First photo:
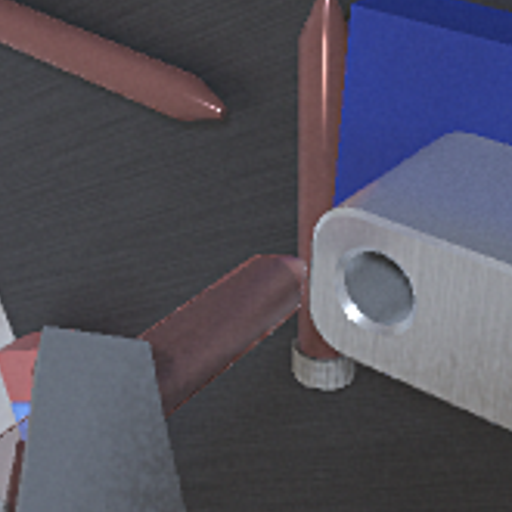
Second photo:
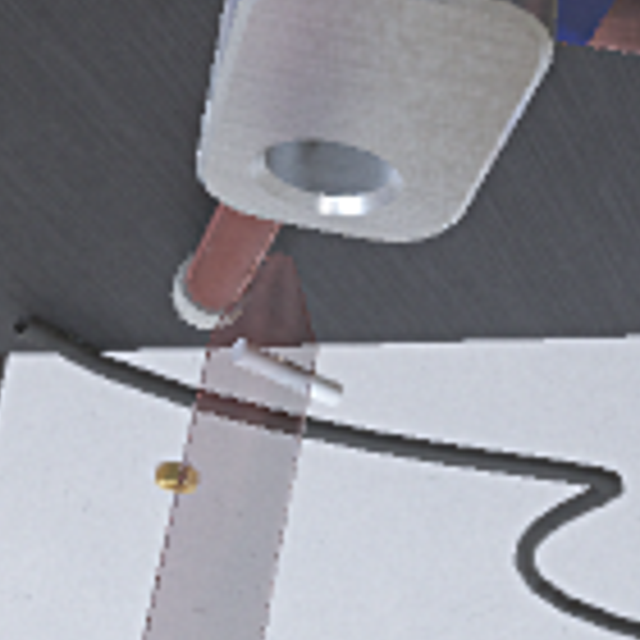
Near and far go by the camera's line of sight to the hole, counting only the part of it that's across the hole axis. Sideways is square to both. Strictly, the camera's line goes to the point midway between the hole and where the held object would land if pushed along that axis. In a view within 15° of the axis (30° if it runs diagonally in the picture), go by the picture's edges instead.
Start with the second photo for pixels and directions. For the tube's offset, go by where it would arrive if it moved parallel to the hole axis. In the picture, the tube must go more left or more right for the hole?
More right
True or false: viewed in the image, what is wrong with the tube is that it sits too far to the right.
False
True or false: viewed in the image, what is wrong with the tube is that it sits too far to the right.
False
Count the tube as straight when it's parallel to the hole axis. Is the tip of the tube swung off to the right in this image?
Yes.
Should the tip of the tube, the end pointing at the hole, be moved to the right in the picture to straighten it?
No
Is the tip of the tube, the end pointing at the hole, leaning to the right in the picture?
Yes
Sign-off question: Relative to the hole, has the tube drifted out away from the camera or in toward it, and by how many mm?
Out away from the camera, 12.0 mm
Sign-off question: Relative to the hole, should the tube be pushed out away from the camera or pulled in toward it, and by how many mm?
In toward the camera, 12.0 mm
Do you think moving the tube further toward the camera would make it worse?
No
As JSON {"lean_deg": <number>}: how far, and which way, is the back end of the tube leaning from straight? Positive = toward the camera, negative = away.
{"lean_deg": 4}
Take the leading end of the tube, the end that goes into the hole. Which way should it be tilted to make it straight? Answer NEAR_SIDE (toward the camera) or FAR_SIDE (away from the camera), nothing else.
NEAR_SIDE
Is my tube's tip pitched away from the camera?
Yes.
